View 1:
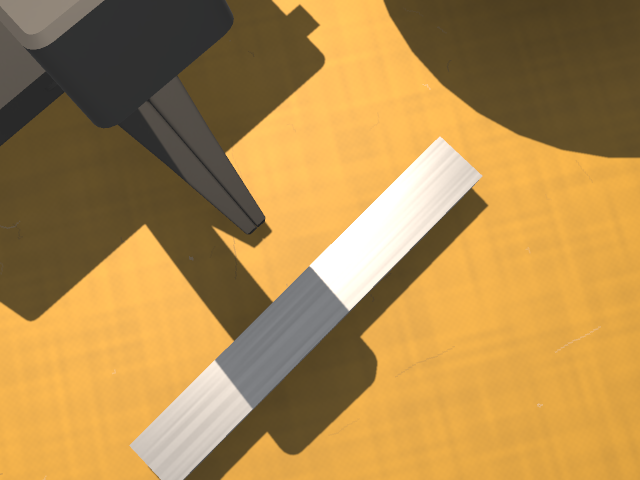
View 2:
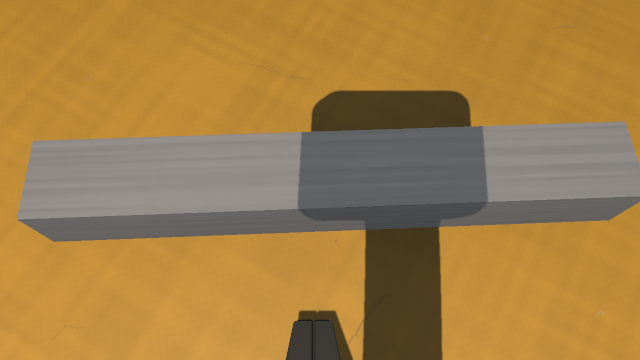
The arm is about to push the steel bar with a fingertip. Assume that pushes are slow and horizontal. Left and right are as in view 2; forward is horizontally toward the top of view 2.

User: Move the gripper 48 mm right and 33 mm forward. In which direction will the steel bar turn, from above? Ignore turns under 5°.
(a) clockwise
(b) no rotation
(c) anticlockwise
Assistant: c
